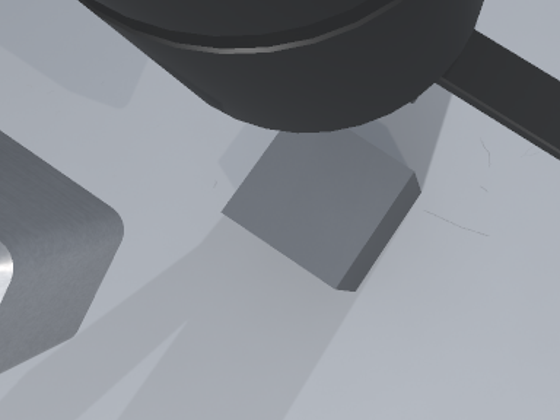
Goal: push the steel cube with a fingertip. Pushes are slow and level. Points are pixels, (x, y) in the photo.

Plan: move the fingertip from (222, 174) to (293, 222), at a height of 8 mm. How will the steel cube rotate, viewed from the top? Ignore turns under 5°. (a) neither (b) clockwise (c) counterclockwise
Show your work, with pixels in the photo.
In the photo, it goes mostly right.
The center of mass is at (330, 201). Projected to the push's height, it's at (336, 206).
The push's line passes below the center of mass.
Pushing right, below the center of mass, turns it counterclockwise.
Answer: c
